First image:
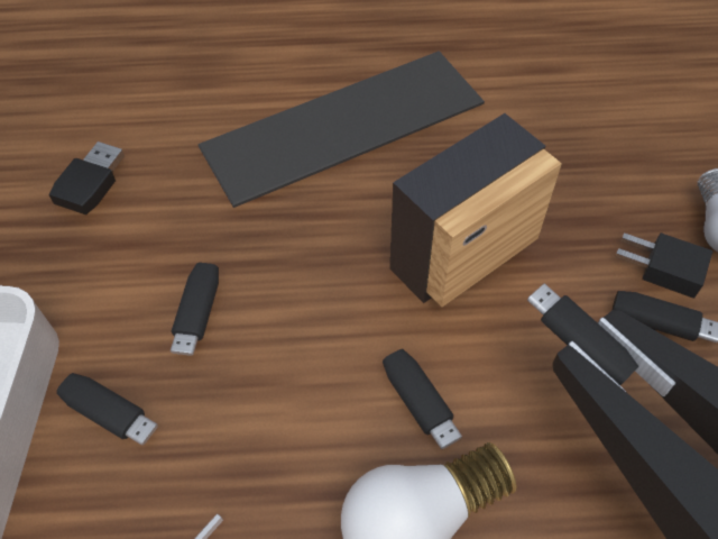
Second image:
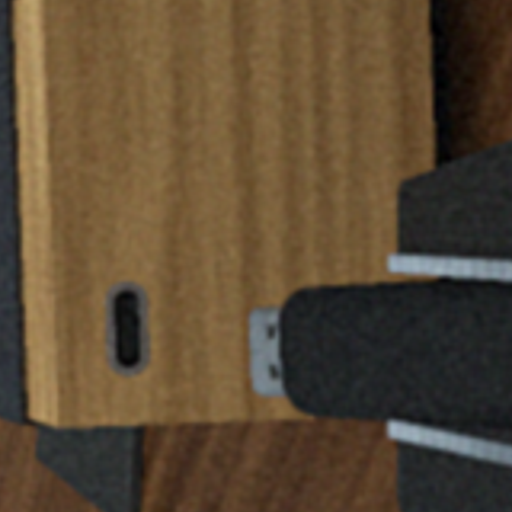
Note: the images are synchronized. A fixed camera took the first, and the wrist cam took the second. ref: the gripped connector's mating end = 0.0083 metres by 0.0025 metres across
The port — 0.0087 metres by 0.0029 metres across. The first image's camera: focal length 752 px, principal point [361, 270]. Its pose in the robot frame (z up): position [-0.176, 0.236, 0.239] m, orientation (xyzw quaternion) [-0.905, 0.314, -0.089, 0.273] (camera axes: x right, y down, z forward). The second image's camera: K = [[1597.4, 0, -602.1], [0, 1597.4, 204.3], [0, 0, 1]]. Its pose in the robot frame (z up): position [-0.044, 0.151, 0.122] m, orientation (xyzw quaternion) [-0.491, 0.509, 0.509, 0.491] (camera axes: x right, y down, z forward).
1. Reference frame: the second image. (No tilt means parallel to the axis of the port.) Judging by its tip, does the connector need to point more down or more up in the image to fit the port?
up

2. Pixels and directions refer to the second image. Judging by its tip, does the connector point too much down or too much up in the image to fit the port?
down

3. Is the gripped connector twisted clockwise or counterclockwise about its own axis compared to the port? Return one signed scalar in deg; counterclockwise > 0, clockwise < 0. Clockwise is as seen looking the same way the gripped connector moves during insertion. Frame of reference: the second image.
-2.1

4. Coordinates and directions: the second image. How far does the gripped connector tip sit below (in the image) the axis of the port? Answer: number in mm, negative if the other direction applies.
0

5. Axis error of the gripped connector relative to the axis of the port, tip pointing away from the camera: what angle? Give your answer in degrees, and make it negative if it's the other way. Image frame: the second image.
-6.2
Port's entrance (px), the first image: [474, 235]
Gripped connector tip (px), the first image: [535, 291]
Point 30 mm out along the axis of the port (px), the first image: [541, 297]
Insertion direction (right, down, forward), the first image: [-0.62, -0.65, 0.44]
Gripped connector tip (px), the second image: [261, 351]
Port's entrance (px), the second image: [127, 328]
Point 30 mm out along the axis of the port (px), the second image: [277, 354]
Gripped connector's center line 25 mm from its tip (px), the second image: [473, 352]
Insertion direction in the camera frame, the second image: [0.00, 0.00, 1.00]
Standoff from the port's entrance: 27 mm
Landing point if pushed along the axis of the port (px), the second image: [127, 328]
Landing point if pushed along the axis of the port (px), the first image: [474, 235]
